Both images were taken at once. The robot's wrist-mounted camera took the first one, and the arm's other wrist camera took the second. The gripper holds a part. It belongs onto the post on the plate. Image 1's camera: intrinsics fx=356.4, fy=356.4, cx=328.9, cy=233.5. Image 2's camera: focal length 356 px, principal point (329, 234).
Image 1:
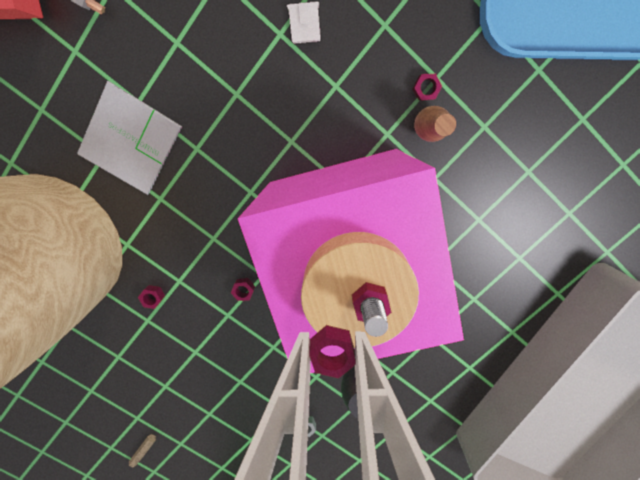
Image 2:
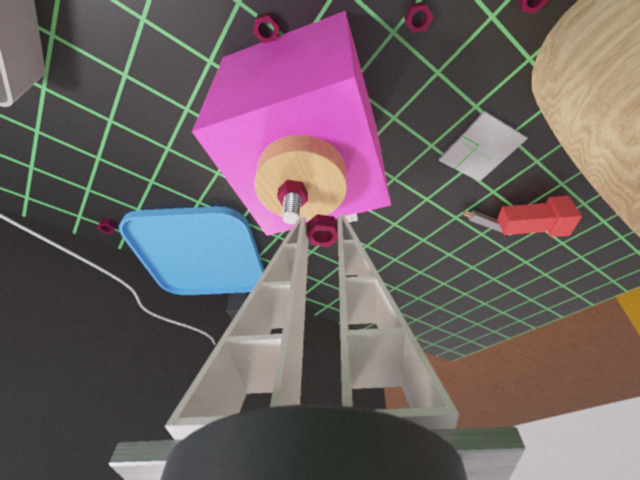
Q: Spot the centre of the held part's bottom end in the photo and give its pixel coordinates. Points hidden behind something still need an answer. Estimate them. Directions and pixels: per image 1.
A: (332, 344)

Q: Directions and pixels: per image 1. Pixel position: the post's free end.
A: (376, 327)

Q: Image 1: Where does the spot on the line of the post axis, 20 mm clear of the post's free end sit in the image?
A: (383, 358)

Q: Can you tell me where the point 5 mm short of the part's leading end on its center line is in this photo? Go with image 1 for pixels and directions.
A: (332, 352)

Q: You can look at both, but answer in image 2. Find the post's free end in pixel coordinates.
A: (290, 218)

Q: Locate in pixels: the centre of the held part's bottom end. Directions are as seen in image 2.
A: (322, 224)

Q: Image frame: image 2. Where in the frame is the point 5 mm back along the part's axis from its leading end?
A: (322, 231)

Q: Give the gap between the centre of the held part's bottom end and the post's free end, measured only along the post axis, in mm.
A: 8.3 mm

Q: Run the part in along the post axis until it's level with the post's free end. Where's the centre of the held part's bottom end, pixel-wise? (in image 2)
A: (322, 213)

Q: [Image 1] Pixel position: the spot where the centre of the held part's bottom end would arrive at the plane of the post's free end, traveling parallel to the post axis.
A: (332, 331)

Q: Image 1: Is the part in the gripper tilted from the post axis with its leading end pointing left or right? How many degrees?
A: 0°

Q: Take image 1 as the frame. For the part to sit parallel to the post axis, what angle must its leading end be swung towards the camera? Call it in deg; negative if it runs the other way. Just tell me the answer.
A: 0

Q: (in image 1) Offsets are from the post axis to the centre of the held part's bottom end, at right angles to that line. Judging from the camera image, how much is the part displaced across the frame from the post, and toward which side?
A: 18.3 mm toward the left

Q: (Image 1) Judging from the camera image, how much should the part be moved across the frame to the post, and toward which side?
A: 18.3 mm toward the right
